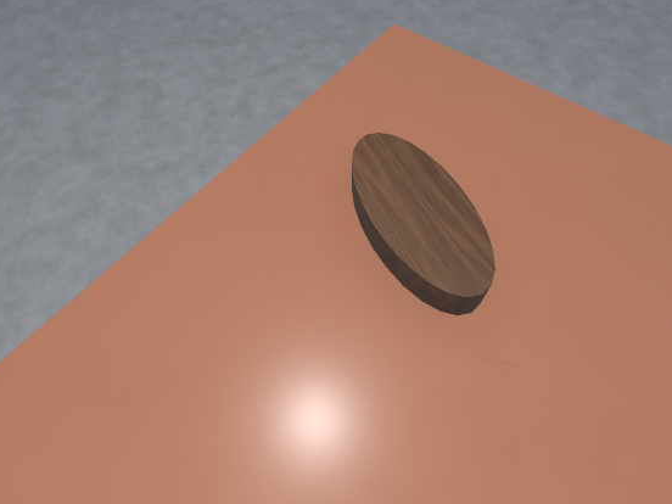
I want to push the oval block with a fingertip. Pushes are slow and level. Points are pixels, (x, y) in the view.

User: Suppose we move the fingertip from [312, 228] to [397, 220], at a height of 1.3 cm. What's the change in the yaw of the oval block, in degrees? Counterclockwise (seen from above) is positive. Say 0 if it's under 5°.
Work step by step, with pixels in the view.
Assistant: In the view, it goes mostly right.
The center of mass is at [415, 217].
The push's line passes through the center of mass.
Pushing right, through the center of mass, slides it with almost no turn.
Answer: 0
